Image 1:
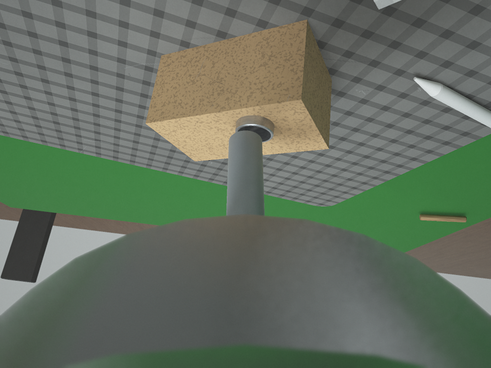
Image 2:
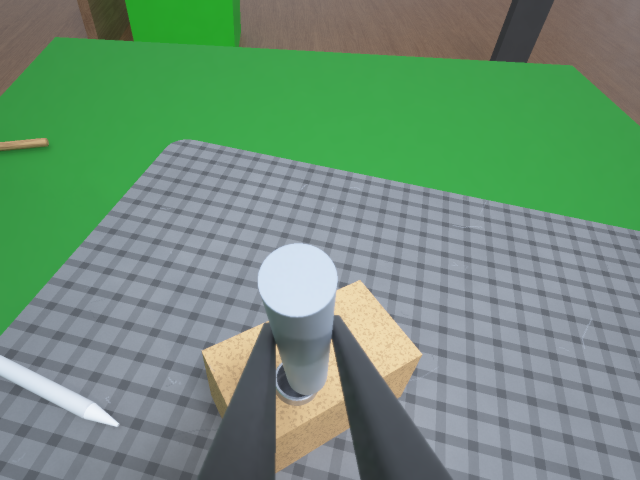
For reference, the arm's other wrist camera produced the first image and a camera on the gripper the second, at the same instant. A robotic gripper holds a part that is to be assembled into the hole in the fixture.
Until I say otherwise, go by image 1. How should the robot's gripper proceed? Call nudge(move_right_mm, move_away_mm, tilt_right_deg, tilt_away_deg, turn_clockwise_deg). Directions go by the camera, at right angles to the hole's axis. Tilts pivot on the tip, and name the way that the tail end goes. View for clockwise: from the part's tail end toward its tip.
nudge(3.8, 1.0, -6, 15, 0)
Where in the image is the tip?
(245,142)
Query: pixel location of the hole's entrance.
(254,134)
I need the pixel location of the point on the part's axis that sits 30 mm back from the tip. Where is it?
(245,193)
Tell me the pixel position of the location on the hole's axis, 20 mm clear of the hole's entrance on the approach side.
(249,171)
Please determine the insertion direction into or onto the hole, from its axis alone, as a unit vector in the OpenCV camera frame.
[0.11, -0.93, 0.35]
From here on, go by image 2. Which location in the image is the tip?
(307,373)
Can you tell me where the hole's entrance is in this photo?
(297,377)
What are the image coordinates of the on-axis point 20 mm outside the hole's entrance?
(299,353)
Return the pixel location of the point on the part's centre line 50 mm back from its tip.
(303,339)
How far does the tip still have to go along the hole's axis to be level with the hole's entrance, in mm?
5 mm
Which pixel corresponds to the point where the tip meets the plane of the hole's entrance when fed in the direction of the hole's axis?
(306,379)
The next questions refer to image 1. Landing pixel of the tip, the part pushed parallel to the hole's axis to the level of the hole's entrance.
(246,132)
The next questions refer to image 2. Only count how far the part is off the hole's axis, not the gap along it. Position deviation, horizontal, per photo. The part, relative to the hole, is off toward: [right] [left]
Right
